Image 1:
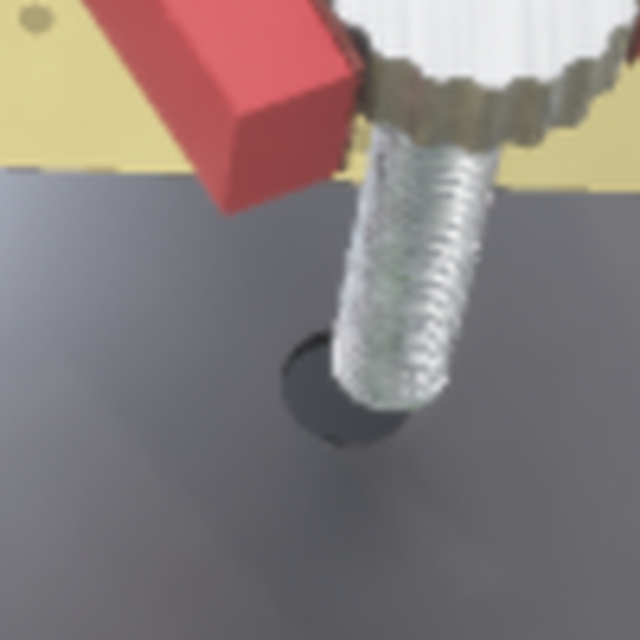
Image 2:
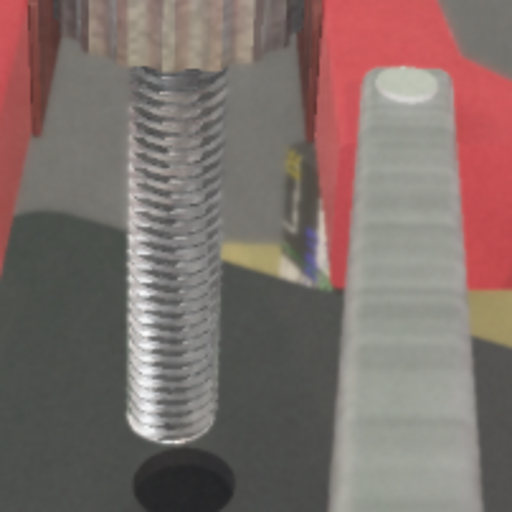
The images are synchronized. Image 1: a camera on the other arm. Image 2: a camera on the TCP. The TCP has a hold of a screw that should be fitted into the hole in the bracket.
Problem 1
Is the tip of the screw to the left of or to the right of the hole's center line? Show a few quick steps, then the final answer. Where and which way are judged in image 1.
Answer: Tip at (389, 363), hole at (348, 386)
Gap along the axis ≈ 7.2 mm
Pushed straight in, it lands at (379, 406)
Its miss has a component of 35.3 px to the right
Scale that way ≈ 11.89 px/mm
Offset = 35.3 / 11.89 = 3.0 mm
Final answer: Right

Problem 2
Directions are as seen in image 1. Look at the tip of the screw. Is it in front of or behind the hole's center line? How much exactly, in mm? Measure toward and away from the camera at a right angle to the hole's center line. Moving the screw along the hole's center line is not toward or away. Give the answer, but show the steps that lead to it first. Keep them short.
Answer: Image 1: tip at (389, 363), hole at (348, 386)
Image 2: tip at (171, 416), hole at (184, 483)
Let g be the gap along the axis, d the offset away from image 1's camera, and s the offset to the right in image 1
s ≈ 3.0 mm
In image 1 it looks 2.5 mm out along the axis: 0.51 g + 0.86 d - 0.01 s = 2.5
In image 2 it looks 7.1 mm out along the axis: 0.72 g - 0.55 d + 0.42 s = 7.1
Solving: g = 7.1 mm, d = -1.3 mm
Final answer: 1.3 mm in front

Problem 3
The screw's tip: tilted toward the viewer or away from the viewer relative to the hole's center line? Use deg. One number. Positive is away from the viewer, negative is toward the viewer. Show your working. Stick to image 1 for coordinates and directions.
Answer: Tip at (389, 363)
50 mm back along its center line: (464, 16)
If it were straight, that would be at (466, 15)
The difference has a component of 0.8 px toward the viewer
At about 11.19 px/mm, that's 0.8 / 11.19 = 0.1 mm
Its tail end leans asin(0.1 / 50) = 0° that way
Final answer: 0

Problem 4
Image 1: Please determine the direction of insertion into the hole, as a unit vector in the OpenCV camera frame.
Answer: [-0.07, 0.53, 0.84]

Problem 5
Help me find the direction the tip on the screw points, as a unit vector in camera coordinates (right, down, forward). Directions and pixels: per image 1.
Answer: [-0.06, 0.53, 0.84]

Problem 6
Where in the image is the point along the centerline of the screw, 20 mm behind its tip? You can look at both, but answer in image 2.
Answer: (174, 268)

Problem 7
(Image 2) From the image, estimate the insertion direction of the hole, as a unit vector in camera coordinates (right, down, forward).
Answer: [-0.06, 0.88, 0.47]

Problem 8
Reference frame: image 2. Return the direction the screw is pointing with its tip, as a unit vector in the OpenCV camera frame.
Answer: [-0.06, 0.88, 0.47]

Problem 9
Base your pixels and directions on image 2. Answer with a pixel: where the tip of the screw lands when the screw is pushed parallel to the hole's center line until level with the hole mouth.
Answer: (170, 465)

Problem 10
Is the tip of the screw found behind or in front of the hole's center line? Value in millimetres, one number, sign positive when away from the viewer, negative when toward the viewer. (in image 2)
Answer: 2.8

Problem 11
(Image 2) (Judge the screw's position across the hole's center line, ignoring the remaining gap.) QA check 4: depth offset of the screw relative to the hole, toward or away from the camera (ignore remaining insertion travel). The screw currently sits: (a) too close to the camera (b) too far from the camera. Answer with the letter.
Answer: b
